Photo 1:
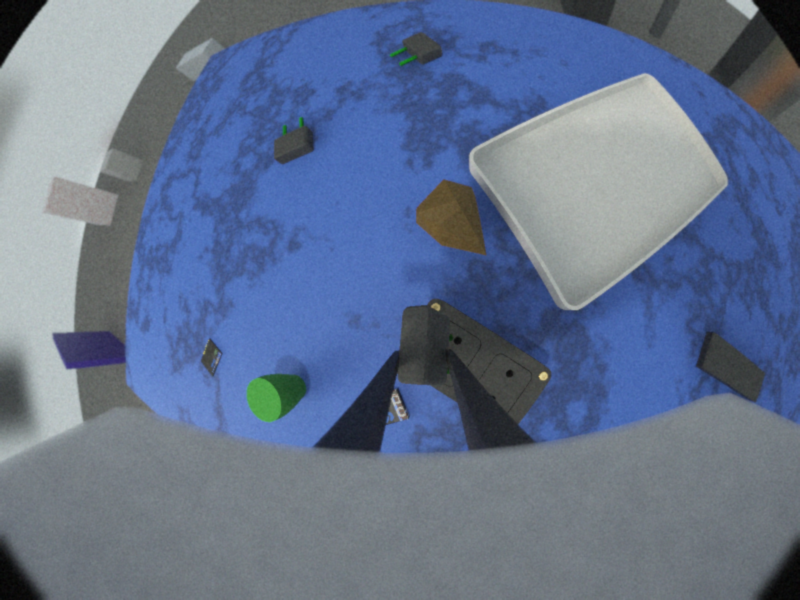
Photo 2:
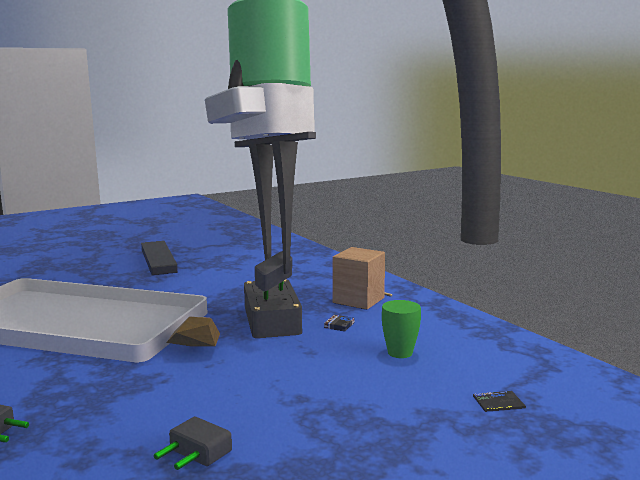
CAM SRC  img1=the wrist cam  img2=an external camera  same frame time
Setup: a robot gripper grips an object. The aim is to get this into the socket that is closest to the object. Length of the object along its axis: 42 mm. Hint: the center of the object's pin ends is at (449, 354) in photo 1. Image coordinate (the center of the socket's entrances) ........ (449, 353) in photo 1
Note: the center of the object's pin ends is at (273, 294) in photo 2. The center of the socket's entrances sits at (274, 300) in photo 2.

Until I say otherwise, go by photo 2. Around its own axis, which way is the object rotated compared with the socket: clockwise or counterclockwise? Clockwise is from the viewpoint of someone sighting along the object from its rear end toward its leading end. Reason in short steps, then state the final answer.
Across its leading end, its midline runs from (264, 299) to (282, 288)
Matched to the socket, that would run from (261, 295) to (285, 293)
So it's rolled about 33° counterclockwise
Answer: counterclockwise
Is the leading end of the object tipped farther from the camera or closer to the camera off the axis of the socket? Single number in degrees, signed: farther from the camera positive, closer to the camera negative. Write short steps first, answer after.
If it were straight, the object would be seen about 71° from end-on
It's seen about 46° from end-on
Its rear end leans 71 - 46 = 25° closer to the camera, so its leading end points farther from the camera
Answer: 25
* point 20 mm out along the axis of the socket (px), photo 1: (446, 359)
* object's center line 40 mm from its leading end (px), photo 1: (415, 344)
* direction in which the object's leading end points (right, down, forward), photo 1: [0.54, 0.27, 0.80]
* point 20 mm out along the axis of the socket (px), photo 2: (274, 280)
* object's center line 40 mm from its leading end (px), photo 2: (273, 263)
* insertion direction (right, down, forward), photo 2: [0.01, 0.97, 0.26]
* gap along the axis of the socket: 6.2 mm
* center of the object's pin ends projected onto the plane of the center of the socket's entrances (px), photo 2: (273, 300)
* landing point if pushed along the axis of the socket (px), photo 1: (450, 352)
